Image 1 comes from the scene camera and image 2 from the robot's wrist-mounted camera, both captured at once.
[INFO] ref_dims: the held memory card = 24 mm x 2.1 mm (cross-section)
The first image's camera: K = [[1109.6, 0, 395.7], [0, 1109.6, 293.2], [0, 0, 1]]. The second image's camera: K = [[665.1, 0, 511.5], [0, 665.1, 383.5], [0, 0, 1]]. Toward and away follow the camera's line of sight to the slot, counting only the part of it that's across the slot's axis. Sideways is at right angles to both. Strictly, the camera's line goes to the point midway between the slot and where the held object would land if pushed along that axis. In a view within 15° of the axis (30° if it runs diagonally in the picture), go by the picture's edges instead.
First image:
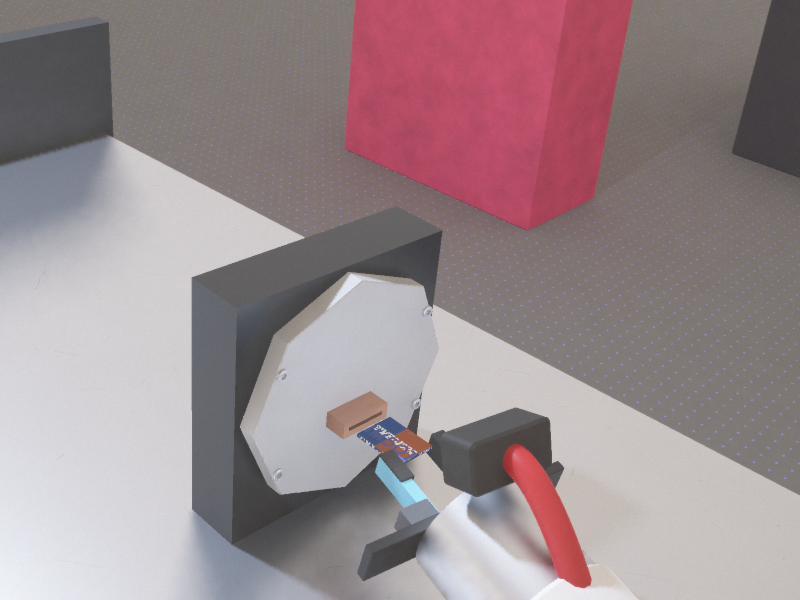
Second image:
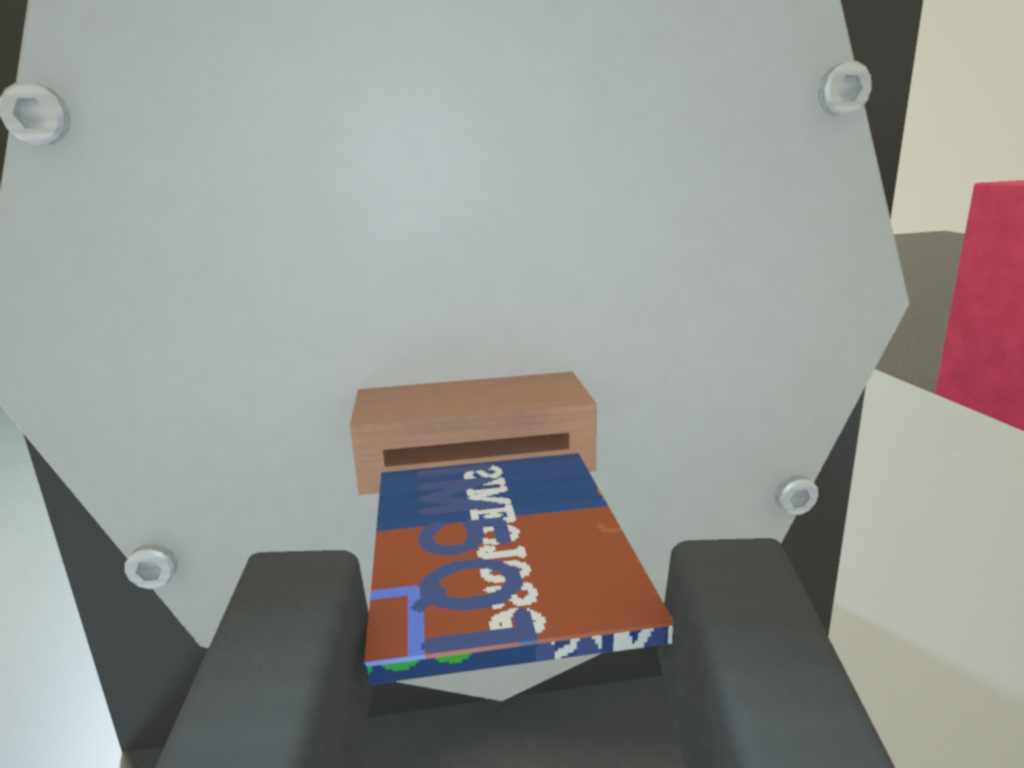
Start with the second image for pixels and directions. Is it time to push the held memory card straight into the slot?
Yes. It's lined up and straight, so guide it straight in.
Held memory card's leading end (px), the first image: (373, 426)
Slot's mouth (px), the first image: (365, 420)
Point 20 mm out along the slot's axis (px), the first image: (391, 439)
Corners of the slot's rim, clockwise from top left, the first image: (349, 427), (382, 410), (382, 414), (348, 431)
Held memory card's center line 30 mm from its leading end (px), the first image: (413, 454)
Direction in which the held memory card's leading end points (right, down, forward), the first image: [-0.70, -0.41, 0.58]
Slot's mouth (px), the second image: (478, 449)
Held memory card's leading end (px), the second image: (481, 469)
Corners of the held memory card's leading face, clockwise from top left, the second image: (381, 471), (578, 452), (578, 467), (382, 487)
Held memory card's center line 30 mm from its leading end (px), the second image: (520, 636)
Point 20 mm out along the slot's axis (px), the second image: (497, 531)
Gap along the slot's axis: 6.0 mm
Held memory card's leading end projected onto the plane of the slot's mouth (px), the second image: (477, 448)
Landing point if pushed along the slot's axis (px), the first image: (365, 420)

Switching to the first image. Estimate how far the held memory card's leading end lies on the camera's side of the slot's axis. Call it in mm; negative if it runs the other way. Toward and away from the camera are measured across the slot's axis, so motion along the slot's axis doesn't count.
0.2
